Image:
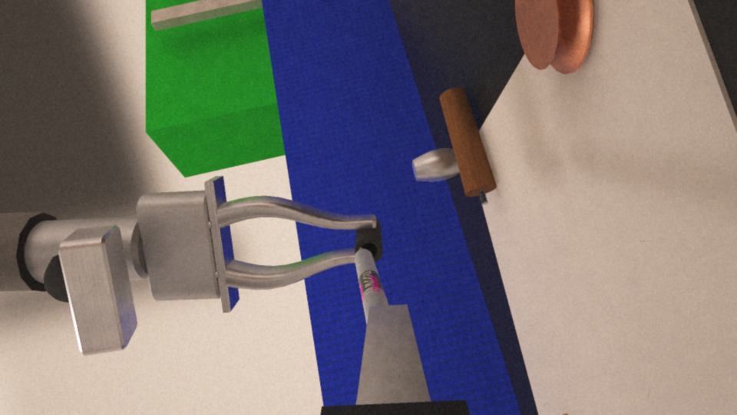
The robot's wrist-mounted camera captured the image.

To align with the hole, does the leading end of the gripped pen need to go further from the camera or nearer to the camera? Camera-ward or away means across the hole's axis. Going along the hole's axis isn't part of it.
Further
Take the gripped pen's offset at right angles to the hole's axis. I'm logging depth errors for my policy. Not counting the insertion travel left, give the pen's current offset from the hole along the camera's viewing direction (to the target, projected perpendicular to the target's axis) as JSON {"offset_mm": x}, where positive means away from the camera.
{"offset_mm": -3}
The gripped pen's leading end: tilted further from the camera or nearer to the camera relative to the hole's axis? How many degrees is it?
5 degrees further
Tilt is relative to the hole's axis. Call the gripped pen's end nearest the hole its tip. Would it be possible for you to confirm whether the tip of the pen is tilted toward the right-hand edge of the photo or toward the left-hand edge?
It is tilted toward the left-hand edge.
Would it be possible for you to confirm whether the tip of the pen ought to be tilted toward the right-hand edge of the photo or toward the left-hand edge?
It ought to be tilted toward the right-hand edge.
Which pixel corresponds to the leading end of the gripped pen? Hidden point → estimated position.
(361, 248)
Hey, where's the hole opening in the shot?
(368, 251)
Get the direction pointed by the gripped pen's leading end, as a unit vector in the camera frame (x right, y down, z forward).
[-0.08, -0.15, 0.99]
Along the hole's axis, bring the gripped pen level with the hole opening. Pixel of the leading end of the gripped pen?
(361, 246)
